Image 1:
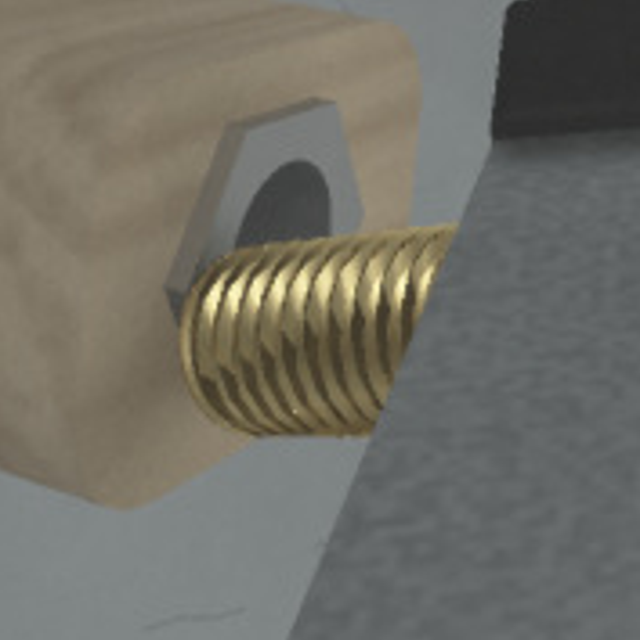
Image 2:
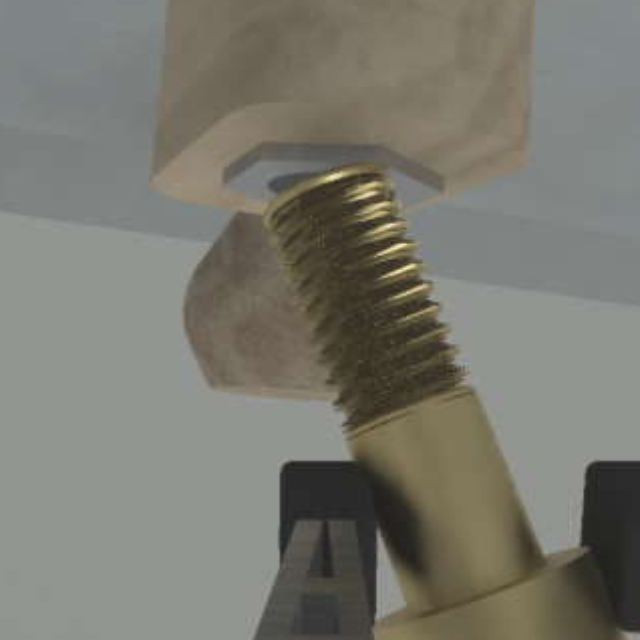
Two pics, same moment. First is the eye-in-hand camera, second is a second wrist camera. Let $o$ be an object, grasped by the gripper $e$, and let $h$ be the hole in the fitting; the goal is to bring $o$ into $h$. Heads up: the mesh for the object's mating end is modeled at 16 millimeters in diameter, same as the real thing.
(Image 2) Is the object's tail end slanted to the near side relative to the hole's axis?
yes

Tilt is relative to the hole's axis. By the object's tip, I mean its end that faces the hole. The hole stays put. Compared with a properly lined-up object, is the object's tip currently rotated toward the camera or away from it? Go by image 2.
The tip is rotated 4.7° away from the camera.

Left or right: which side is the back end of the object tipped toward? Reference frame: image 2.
Right

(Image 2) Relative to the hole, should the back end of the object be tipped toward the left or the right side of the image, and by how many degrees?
Toward the left side, 24.0 degrees

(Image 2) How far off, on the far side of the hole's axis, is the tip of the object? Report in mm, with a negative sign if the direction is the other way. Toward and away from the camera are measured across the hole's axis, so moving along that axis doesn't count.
-10.3
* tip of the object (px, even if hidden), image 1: [249, 341]
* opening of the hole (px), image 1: [282, 250]
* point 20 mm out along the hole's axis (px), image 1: [485, 304]
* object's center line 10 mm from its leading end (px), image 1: [332, 336]
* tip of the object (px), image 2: [323, 192]
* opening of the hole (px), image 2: [331, 189]
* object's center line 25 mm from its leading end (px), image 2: [402, 393]
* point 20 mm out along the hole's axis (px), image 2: [320, 346]
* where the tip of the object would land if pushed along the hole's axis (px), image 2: [325, 167]
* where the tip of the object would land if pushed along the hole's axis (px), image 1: [218, 332]

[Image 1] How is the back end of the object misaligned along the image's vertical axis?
Tilted up

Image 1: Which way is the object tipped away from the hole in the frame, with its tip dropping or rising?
dropping
